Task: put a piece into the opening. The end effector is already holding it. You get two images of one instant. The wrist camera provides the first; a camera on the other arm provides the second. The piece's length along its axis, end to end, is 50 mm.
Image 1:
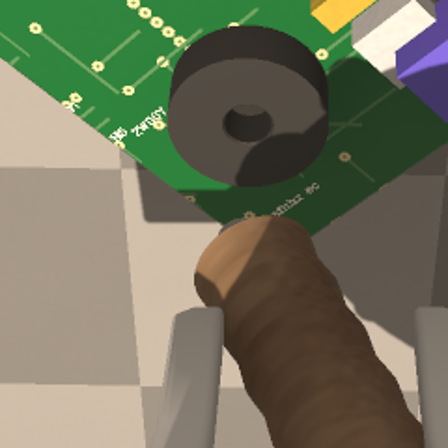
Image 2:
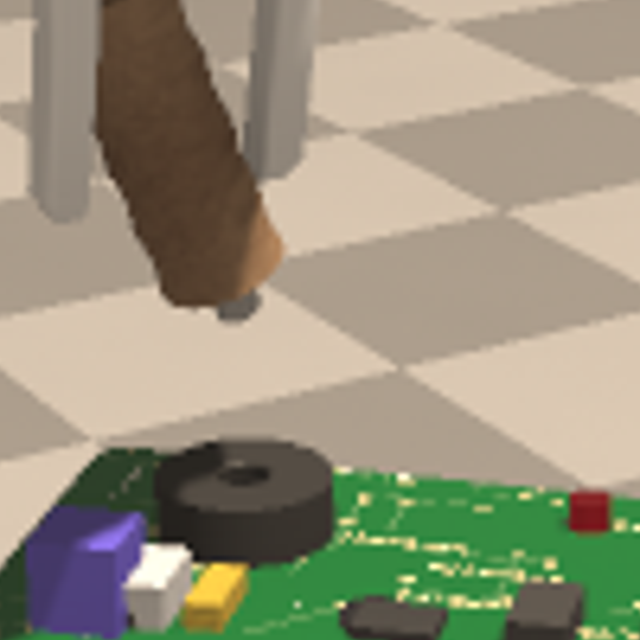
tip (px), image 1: (237, 234)
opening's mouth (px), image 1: (247, 125)
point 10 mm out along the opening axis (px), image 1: (244, 186)
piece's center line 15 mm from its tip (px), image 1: (292, 334)
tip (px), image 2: (239, 309)
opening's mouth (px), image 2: (244, 473)
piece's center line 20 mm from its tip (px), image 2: (163, 132)
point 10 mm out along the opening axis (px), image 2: (241, 376)
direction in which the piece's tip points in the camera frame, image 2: [0.33, 0.72, 0.61]
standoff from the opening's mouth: 16.2 mm
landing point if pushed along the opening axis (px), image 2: (244, 469)
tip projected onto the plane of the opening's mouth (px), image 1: (243, 131)
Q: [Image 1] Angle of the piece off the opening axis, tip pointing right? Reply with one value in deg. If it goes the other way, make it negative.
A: -22
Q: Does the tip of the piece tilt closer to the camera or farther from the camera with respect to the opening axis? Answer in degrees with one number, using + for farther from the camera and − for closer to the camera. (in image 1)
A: 3
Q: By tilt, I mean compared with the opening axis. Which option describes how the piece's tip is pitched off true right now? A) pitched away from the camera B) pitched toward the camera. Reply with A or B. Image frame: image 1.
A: A
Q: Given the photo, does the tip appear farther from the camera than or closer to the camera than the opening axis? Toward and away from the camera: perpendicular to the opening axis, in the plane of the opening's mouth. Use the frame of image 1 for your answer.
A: farther
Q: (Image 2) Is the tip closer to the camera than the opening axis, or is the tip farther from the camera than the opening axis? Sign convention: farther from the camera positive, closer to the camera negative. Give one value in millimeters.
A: 1.0
